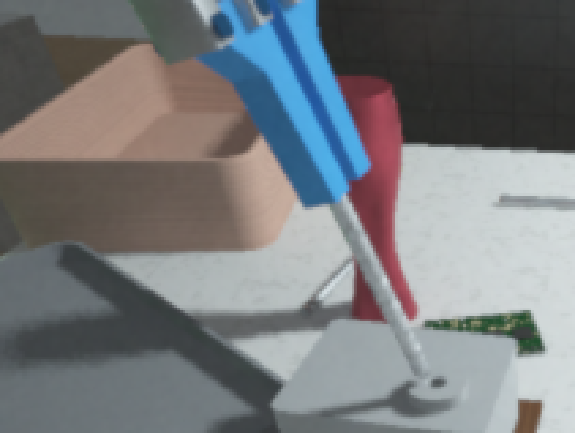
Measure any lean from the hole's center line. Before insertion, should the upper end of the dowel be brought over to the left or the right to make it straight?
right
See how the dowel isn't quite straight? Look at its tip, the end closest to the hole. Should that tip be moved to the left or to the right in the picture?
Left
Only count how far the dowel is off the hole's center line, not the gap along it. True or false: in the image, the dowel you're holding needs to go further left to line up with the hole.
False
